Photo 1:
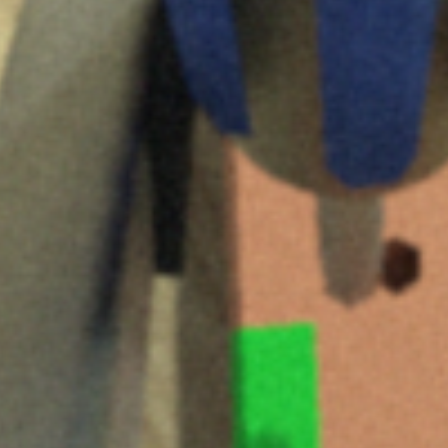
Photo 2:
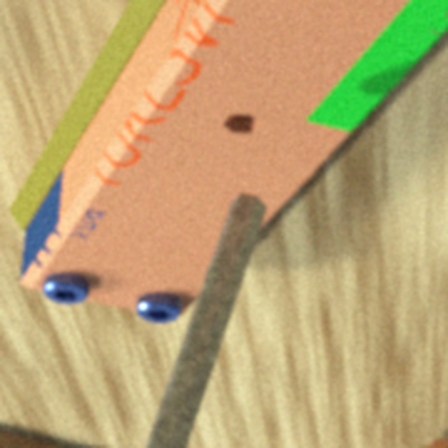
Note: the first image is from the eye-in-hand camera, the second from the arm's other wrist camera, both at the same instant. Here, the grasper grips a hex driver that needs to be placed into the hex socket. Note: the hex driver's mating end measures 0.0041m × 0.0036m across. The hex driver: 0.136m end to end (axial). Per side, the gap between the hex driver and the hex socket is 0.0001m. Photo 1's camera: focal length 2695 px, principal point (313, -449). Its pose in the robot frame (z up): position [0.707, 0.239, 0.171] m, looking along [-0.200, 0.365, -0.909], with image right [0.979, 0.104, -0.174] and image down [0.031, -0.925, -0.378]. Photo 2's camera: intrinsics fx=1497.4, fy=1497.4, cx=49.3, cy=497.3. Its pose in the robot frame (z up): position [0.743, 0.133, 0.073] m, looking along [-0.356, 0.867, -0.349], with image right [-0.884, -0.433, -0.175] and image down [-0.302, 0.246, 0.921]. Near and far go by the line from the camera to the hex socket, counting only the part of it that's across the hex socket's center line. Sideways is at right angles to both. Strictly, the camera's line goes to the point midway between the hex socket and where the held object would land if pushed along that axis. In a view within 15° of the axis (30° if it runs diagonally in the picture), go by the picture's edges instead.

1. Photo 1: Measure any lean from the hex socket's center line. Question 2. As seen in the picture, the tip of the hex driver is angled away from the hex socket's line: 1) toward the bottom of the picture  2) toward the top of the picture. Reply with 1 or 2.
1
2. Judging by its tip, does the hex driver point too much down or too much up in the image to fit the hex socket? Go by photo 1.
down
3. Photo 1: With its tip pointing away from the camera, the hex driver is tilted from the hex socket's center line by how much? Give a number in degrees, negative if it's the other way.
+14
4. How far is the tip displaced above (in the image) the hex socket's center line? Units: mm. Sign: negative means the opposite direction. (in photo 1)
-2.2
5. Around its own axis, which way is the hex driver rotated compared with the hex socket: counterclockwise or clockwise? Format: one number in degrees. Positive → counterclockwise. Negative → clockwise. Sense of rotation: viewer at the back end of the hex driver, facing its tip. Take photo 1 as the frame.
-3
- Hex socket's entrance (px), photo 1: (395, 265)
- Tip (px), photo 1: (350, 279)
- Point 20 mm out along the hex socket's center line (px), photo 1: (321, 227)
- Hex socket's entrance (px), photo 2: (241, 123)
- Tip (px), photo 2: (249, 203)
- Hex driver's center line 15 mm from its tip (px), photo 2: (212, 312)
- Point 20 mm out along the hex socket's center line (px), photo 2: (235, 278)
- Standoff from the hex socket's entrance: 11.6 mm
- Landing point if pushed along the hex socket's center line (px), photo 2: (253, 114)
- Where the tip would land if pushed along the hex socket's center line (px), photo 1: (392, 298)
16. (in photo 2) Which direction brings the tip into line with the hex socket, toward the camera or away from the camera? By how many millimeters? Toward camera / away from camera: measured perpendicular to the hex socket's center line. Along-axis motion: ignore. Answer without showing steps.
Away, 2.0 mm
